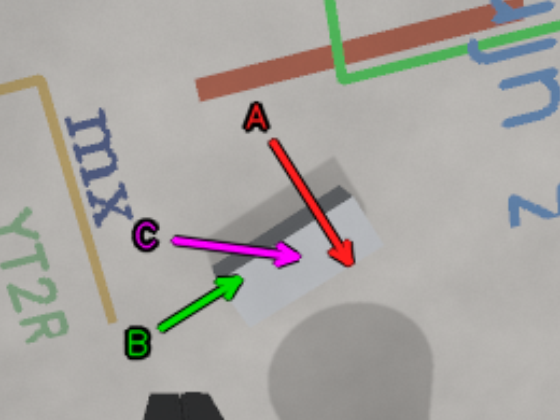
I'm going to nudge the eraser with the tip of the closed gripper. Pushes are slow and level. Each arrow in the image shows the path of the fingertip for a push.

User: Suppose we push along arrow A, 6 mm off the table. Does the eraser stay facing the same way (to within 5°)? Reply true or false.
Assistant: false
